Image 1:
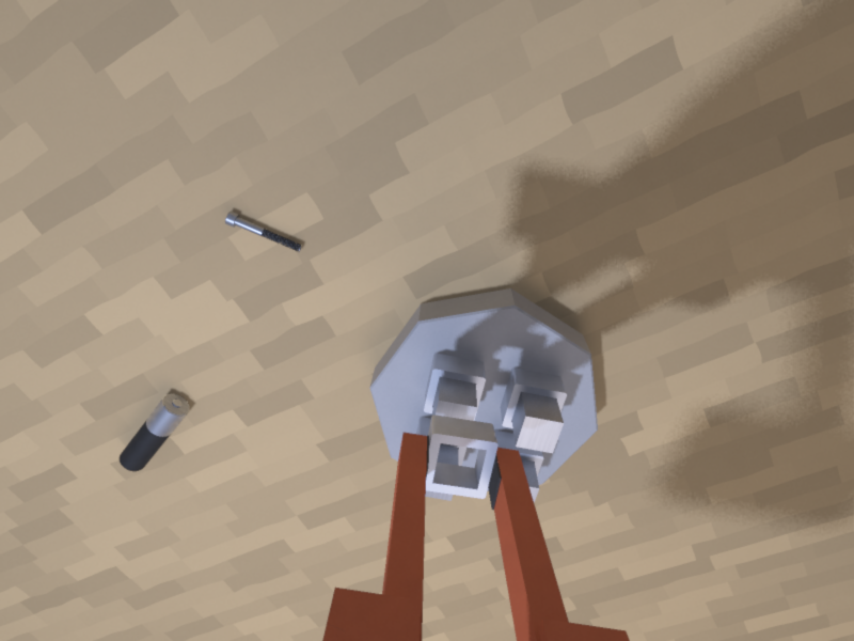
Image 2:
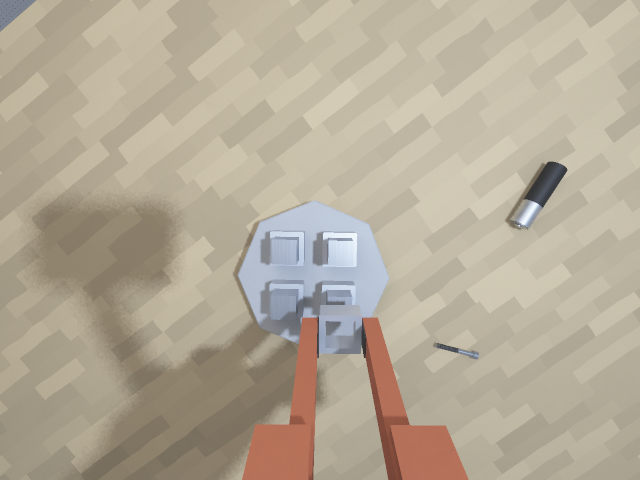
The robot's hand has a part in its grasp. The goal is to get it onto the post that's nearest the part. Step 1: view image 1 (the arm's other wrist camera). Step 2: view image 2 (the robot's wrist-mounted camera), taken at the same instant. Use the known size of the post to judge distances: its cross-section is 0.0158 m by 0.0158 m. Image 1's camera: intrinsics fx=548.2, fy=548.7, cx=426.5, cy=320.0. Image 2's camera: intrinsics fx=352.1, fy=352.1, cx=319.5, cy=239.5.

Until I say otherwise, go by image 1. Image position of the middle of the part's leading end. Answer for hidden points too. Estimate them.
(457, 446)
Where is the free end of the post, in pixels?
(454, 419)
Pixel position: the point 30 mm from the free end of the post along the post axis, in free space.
(453, 470)
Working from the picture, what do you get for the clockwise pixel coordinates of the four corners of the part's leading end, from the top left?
(432, 414), (493, 423), (481, 476), (421, 467)
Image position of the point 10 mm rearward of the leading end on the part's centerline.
(458, 460)
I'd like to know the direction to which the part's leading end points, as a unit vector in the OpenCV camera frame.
[0.00, -0.31, 0.95]
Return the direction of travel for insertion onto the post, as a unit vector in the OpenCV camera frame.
[0.05, -0.45, 0.89]
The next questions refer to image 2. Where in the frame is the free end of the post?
(339, 308)
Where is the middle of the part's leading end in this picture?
(339, 323)
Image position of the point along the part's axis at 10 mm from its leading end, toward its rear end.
(340, 331)
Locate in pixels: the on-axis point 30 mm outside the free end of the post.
(342, 324)
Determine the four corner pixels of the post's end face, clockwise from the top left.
(327, 296), (352, 297), (351, 321), (326, 320)
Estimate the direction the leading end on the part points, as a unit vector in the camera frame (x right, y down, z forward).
[0.03, -0.25, 0.97]
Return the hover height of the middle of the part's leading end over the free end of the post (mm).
19
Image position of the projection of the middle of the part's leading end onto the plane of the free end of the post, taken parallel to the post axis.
(338, 312)
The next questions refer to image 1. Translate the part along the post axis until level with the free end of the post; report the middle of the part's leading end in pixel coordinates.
(457, 414)
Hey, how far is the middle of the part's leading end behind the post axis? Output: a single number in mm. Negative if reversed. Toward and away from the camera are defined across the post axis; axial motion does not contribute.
-2
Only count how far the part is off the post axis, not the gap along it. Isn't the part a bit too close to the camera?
Yes
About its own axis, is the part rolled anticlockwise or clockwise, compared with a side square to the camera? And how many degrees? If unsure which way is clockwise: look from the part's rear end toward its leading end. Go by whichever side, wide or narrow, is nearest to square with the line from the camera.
15.5 deg clockwise
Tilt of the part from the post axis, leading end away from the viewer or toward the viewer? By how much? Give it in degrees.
8.2 deg away
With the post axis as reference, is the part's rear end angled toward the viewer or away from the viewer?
Toward
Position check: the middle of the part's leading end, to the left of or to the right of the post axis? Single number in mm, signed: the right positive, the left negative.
+1
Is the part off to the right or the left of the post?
It's off to the right.
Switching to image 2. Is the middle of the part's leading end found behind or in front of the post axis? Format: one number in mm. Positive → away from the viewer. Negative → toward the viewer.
+2
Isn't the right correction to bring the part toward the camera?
Yes
